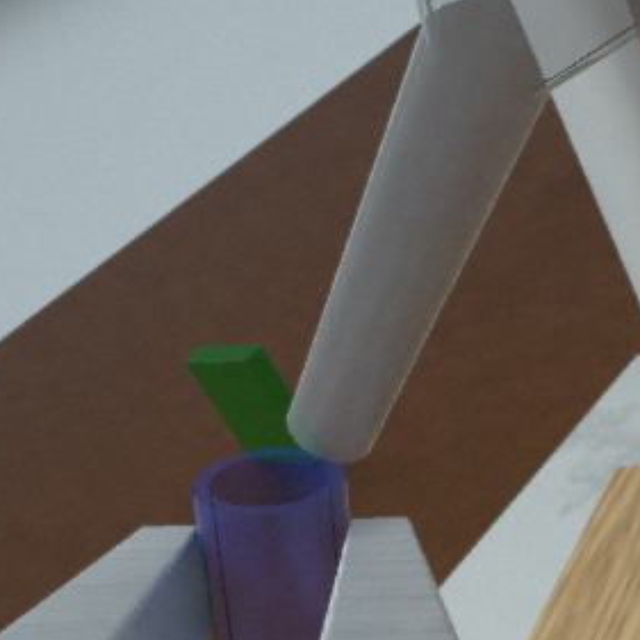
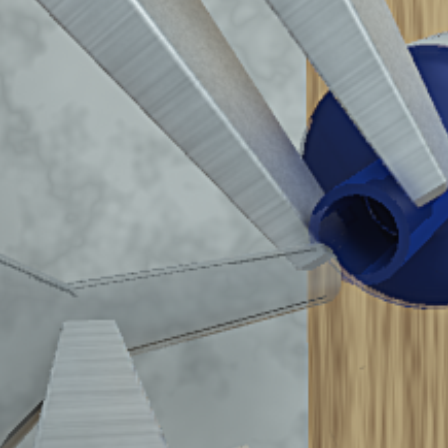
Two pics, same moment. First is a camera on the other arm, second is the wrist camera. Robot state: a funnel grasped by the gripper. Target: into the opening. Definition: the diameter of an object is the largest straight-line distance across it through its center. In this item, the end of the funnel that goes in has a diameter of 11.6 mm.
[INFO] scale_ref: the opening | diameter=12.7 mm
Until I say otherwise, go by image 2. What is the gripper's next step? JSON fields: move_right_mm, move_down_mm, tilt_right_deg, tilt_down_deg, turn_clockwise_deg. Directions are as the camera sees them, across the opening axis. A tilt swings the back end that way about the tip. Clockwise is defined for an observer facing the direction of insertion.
{"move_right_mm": 4.2, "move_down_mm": -5.4, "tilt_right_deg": 29, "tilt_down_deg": 1, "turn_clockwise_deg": 0}

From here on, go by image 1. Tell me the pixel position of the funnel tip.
(330, 430)

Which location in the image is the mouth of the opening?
(269, 479)

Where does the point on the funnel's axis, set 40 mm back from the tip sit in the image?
(472, 92)

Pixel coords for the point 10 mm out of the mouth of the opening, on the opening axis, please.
(259, 390)

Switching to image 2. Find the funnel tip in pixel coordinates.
(320, 273)

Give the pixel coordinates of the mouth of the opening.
(358, 235)

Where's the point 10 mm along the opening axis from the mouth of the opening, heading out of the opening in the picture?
(337, 251)

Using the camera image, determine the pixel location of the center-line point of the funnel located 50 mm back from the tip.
(25, 336)

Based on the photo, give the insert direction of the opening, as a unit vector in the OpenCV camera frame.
[0.44, -0.29, 0.85]

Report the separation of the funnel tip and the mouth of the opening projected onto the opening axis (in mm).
5 mm

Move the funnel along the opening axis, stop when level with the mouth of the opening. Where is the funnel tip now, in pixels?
(330, 265)

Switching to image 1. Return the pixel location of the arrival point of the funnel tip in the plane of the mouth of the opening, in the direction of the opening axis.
(333, 470)

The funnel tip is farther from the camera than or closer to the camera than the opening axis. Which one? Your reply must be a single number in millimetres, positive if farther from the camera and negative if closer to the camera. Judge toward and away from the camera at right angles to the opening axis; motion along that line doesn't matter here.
1

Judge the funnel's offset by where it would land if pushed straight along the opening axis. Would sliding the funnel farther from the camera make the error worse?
Yes
